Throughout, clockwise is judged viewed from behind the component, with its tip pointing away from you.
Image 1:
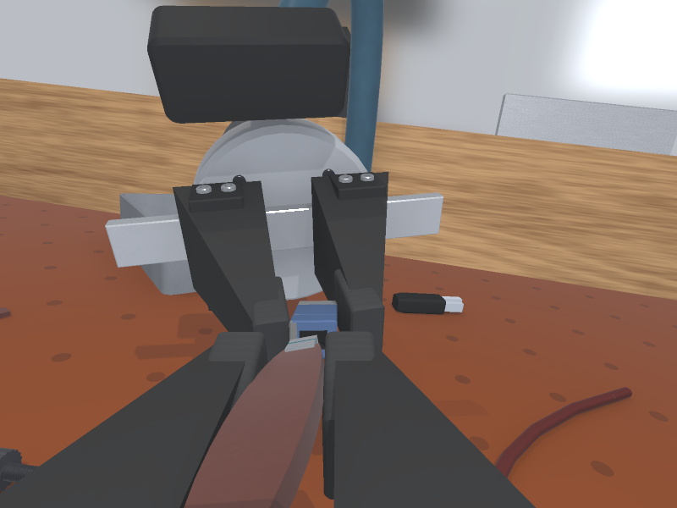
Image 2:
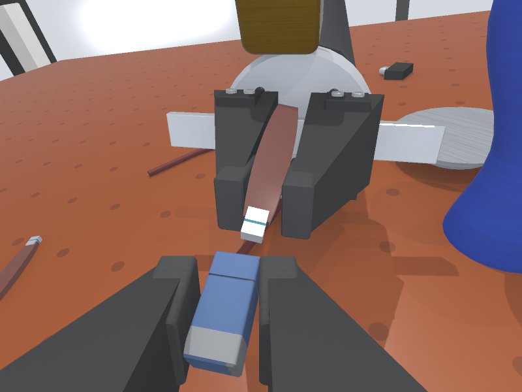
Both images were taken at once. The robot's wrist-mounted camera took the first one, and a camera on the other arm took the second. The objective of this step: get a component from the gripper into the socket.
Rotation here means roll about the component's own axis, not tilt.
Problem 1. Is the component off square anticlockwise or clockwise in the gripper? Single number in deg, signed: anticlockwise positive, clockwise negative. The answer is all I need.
10
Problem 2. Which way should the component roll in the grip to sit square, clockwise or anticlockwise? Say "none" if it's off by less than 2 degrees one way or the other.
clockwise
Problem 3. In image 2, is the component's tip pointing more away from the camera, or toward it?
toward
